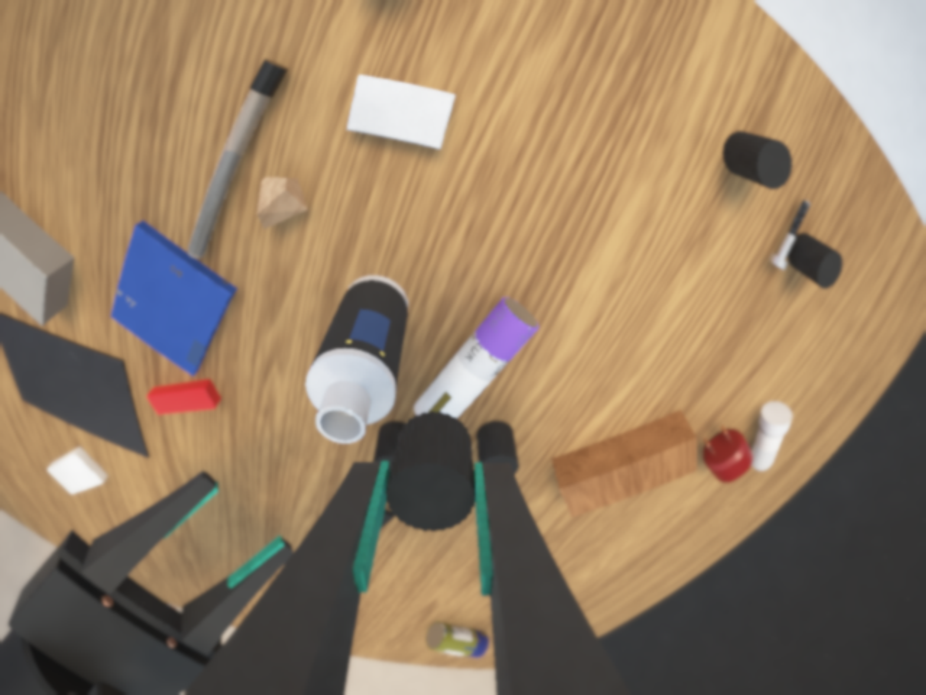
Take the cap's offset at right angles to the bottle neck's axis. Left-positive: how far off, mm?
-25.8 mm
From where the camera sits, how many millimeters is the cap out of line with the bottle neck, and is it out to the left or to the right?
25.8 mm, to the right
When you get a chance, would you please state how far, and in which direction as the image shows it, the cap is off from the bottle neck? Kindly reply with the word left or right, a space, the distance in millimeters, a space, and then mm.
right 25.8 mm
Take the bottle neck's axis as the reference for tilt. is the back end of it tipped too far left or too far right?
left
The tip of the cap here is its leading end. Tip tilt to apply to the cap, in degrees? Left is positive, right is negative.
+4.0°
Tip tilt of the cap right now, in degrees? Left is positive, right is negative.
-4.0°
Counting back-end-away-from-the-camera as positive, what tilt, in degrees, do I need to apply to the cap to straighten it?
14.8 degrees
